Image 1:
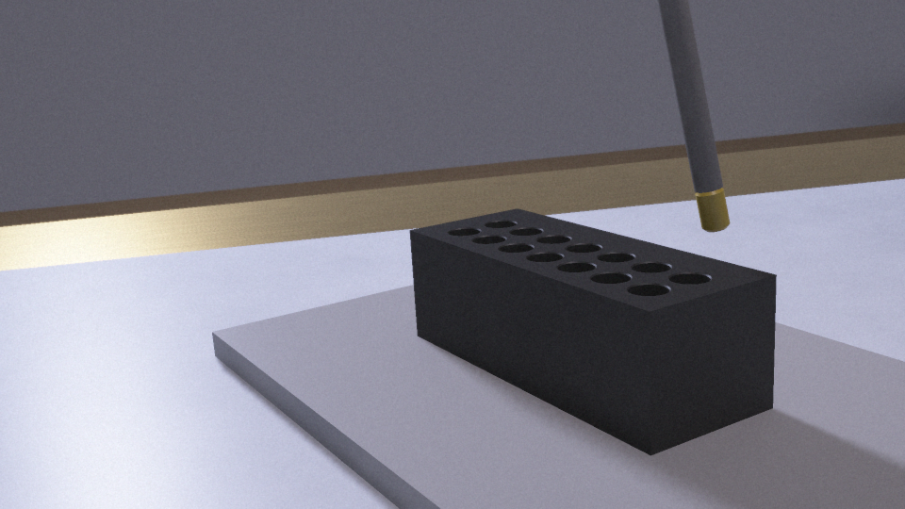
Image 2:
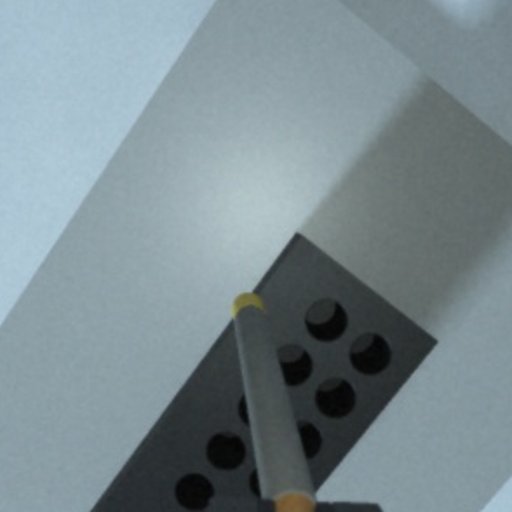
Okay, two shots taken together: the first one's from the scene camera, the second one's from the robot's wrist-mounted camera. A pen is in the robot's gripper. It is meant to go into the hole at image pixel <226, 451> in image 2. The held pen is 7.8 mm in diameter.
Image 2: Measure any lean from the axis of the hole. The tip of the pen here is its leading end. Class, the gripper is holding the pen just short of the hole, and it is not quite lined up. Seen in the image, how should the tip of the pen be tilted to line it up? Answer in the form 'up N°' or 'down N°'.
down 10°

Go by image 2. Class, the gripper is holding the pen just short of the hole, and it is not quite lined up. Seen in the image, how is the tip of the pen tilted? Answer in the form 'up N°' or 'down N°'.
up 10°

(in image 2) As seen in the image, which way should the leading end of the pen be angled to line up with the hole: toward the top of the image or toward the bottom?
bottom

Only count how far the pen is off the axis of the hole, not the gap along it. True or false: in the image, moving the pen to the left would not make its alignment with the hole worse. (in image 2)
True

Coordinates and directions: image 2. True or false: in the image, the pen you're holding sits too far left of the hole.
False

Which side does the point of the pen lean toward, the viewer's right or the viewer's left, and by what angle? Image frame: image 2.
The viewer's left, 4°

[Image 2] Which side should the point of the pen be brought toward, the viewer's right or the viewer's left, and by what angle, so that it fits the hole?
The viewer's right, 4°

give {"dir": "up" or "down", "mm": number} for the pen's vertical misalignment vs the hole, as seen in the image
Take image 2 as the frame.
{"dir": "up", "mm": 39.7}

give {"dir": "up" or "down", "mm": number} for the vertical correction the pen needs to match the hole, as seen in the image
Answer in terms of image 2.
{"dir": "down", "mm": 39.7}

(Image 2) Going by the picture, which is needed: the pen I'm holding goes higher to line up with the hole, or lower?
lower
